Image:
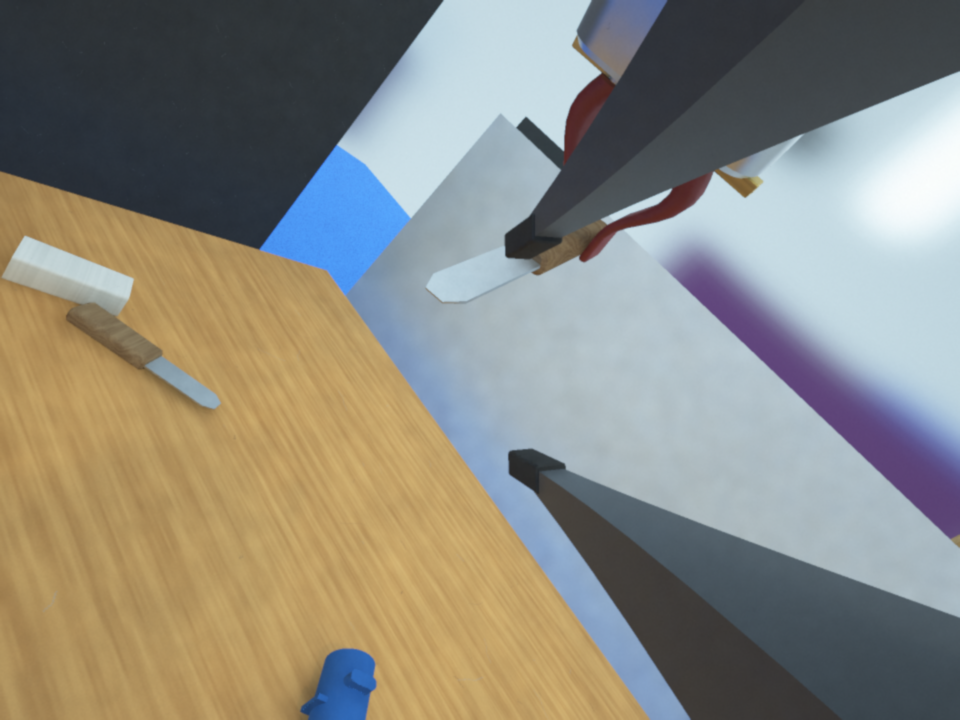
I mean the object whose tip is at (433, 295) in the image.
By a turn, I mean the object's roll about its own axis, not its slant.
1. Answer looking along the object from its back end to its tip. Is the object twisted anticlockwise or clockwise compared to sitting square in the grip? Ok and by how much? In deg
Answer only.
Clockwise, 12°
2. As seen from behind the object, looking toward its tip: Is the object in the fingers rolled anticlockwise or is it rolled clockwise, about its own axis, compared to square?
Clockwise
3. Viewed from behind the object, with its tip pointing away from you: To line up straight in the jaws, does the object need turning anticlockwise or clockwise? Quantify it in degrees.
Anticlockwise, 12°
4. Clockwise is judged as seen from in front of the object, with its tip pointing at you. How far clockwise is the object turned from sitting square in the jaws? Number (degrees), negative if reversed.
-12
